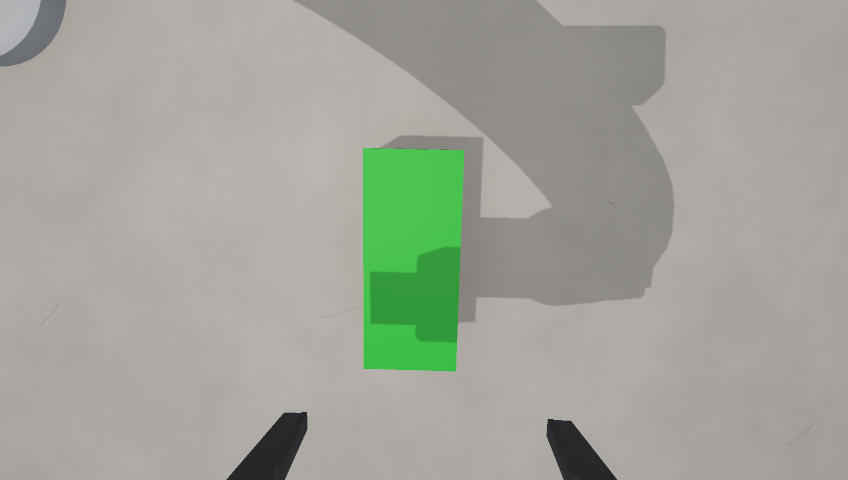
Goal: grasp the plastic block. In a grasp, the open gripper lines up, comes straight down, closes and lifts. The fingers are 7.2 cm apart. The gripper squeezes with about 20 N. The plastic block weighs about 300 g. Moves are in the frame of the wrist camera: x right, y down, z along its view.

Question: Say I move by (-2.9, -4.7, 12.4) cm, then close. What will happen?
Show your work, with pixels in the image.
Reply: Open fingertips: (310, 253) and (438, 256)
Their height above the table: 2.7 cm
Way in: a finger hits the plastic block at (442, 269).
Answer: A finger hits the plastic block on the way in.

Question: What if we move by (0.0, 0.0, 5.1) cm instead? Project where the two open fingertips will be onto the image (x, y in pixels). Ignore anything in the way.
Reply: (338, 372) and (514, 377)

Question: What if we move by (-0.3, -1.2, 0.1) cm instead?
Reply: (297, 378) and (534, 384)

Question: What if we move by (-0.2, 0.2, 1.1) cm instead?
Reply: (311, 413) and (532, 420)

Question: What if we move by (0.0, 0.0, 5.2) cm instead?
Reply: (338, 372) and (513, 376)

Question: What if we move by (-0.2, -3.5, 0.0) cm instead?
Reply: (300, 303) and (539, 309)

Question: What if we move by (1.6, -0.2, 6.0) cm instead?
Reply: (379, 362) and (547, 366)

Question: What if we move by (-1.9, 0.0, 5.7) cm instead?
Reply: (294, 369) and (465, 373)

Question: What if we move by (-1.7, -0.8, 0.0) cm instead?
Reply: (252, 394) and (490, 401)
